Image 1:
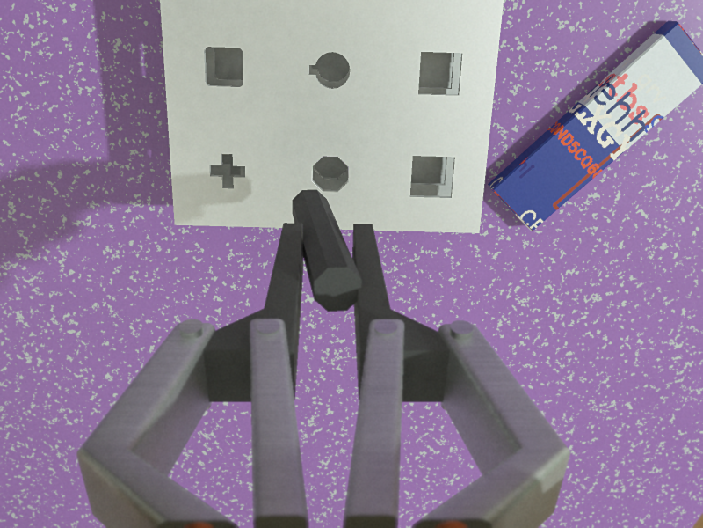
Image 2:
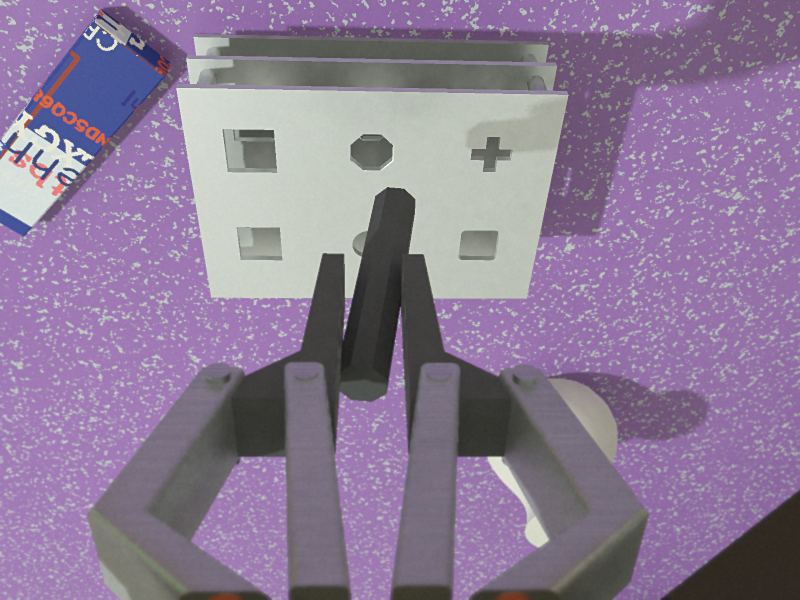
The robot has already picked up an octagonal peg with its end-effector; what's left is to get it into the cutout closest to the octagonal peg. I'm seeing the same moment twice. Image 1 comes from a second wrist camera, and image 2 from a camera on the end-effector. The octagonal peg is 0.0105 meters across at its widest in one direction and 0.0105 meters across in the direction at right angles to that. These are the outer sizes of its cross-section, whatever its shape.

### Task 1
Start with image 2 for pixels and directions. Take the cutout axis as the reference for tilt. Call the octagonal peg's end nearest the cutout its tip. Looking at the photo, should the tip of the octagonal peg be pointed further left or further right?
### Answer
It should be pointed further left.
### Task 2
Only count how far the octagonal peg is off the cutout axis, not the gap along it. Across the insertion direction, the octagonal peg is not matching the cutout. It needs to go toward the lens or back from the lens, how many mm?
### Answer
Back from the lens, 2.6 mm.
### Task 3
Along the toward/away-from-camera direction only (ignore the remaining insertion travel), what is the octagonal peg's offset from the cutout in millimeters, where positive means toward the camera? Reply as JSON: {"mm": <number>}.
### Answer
{"mm": 2.6}
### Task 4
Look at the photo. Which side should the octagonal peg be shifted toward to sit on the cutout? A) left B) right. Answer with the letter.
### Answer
A
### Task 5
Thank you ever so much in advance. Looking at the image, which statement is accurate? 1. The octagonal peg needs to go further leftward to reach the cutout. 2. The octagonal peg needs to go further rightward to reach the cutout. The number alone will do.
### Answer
1
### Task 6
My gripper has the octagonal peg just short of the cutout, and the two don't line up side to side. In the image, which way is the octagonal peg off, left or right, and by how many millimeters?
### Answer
Right, 5.8 mm
